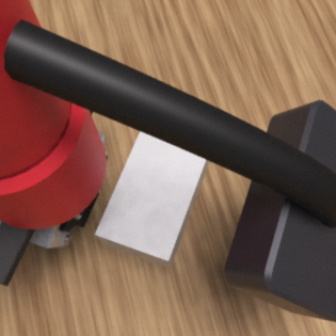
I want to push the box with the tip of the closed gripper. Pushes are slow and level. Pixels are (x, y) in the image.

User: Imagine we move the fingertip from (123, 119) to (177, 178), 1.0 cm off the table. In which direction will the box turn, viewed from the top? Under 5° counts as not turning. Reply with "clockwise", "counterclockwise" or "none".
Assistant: clockwise
